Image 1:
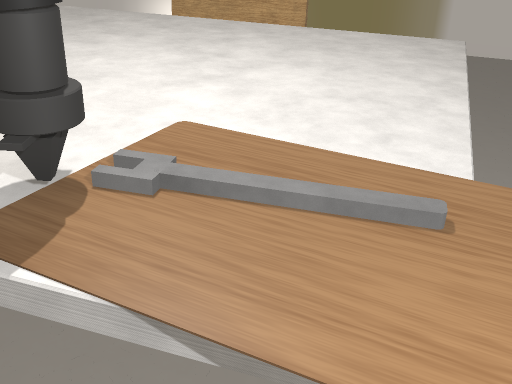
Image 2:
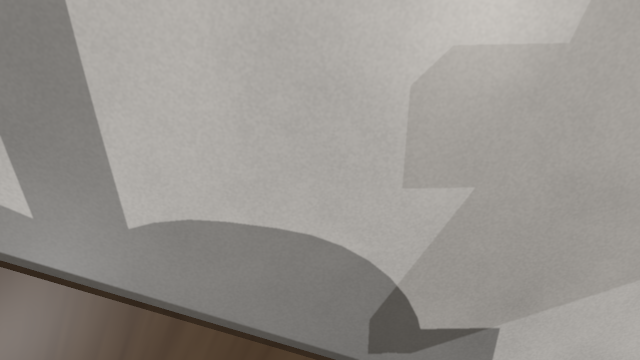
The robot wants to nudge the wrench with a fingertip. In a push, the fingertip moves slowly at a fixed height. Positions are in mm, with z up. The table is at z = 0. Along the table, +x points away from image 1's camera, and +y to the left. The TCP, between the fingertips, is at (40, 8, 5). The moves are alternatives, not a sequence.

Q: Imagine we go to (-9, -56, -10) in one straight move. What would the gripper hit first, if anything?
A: The table

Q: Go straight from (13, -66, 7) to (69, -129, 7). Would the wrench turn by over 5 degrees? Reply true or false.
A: true

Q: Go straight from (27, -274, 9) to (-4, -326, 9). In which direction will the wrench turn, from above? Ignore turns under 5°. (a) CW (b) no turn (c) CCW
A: b

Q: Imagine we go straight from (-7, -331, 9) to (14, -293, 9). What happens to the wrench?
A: It slides along with almost no turn.

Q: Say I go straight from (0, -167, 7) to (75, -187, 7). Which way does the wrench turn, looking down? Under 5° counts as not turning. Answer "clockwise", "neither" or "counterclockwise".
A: counterclockwise

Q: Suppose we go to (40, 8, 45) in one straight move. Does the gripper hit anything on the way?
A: No

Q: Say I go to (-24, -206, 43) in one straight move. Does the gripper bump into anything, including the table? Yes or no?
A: No

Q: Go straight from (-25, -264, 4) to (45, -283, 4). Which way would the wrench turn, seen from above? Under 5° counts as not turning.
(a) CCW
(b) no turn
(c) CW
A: a

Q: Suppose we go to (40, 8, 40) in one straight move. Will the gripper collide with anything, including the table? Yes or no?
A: No

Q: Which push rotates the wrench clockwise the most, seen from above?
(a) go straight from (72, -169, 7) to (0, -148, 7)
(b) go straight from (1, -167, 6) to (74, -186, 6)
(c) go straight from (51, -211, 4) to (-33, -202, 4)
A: (c)

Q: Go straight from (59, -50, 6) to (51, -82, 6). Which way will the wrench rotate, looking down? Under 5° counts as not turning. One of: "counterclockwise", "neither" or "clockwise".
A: neither
